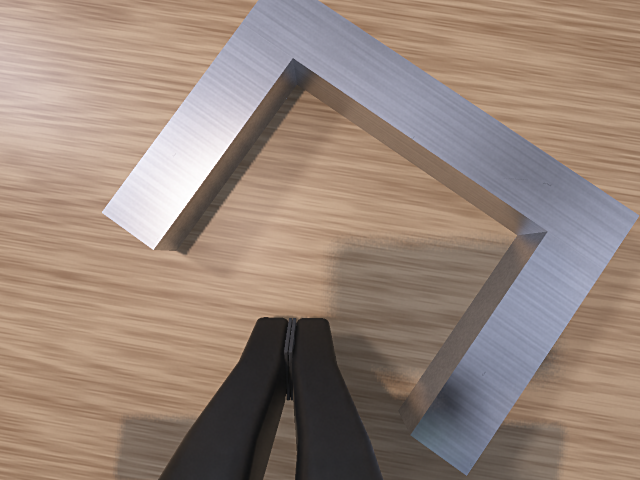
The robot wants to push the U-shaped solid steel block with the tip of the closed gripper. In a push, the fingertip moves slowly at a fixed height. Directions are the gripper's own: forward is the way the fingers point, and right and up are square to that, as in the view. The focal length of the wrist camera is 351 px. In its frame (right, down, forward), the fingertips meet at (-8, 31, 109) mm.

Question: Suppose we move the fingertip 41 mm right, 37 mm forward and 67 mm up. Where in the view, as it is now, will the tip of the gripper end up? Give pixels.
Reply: (426, 100)

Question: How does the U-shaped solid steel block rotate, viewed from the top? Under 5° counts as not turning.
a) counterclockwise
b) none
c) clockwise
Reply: b

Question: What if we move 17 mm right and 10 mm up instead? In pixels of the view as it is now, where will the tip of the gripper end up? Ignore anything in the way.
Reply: (350, 316)

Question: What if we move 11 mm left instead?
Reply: (257, 341)
